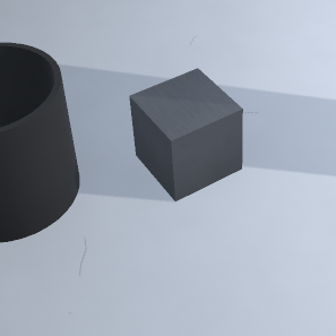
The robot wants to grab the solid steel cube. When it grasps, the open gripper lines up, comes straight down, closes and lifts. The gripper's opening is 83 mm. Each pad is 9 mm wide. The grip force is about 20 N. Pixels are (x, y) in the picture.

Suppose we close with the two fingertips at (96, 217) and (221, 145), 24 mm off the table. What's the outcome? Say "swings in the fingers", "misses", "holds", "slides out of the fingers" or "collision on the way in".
collision on the way in
